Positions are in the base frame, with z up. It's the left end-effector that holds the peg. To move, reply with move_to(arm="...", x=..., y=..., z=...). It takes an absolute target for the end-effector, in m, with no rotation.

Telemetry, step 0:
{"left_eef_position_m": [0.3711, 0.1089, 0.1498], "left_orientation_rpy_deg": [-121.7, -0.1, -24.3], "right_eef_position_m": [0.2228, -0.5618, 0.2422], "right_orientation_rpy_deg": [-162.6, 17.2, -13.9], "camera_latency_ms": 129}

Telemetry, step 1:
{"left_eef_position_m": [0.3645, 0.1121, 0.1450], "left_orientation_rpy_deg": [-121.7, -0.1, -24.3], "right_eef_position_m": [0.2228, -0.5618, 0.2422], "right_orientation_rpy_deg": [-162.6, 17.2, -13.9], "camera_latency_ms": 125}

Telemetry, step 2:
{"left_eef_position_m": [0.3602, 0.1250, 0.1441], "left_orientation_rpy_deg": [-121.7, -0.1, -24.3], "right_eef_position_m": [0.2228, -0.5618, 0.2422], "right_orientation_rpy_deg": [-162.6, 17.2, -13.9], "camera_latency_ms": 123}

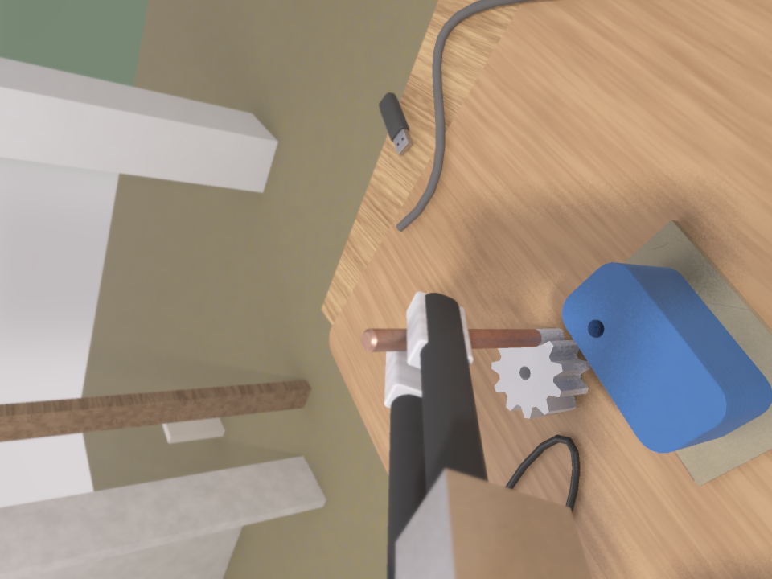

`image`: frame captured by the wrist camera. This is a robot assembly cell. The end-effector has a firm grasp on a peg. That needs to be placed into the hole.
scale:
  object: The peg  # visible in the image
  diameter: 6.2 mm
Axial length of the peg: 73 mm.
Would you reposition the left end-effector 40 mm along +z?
move_to(arm="left", x=0.3602, y=0.1250, z=0.1841)
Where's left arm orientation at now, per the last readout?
[-121.7, -0.1, -24.3]
